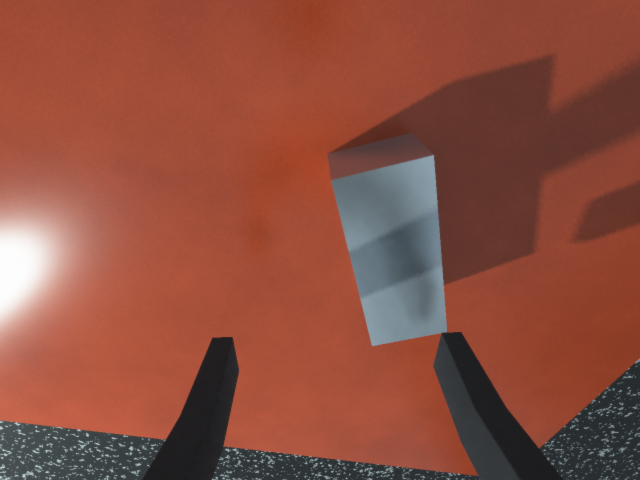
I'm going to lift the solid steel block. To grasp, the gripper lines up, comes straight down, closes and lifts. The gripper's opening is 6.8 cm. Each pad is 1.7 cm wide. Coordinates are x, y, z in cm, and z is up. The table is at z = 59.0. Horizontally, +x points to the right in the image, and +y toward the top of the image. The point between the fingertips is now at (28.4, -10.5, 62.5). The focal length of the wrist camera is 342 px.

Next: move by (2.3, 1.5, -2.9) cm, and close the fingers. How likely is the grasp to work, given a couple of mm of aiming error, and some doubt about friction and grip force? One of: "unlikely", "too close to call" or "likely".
likely

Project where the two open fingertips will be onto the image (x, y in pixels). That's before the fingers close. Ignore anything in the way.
(304, 266) and (479, 263)

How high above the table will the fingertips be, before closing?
0.7 cm
